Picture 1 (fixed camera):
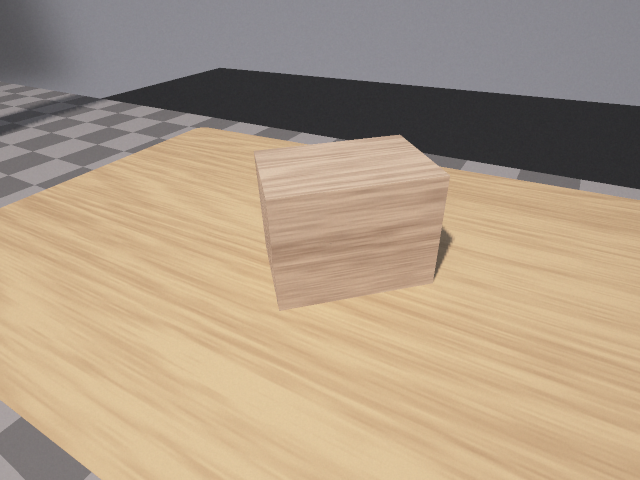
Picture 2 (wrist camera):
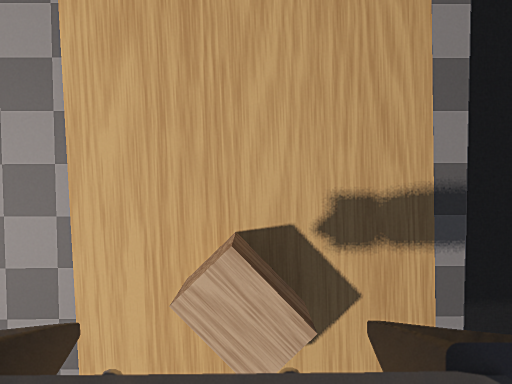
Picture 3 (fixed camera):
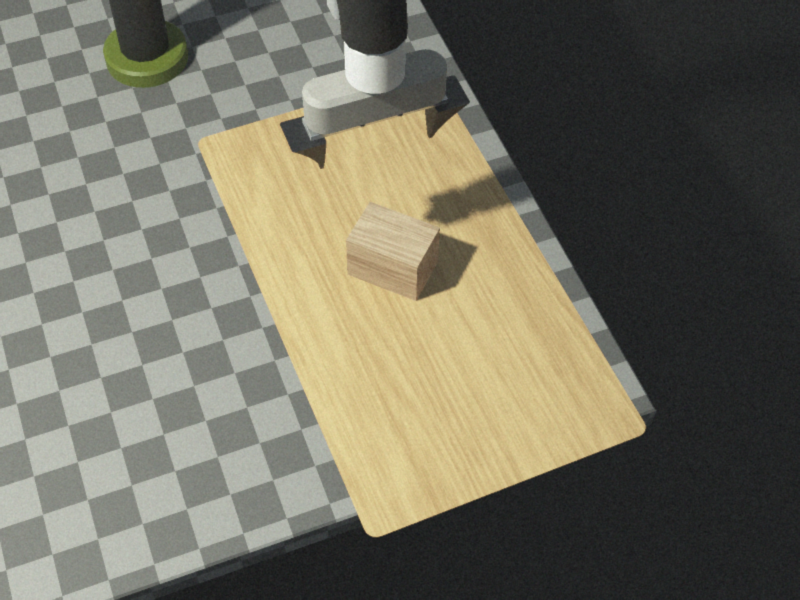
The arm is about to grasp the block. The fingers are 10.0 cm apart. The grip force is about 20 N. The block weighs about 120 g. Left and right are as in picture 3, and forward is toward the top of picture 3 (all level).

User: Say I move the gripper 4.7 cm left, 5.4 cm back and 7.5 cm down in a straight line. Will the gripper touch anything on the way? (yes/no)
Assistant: no
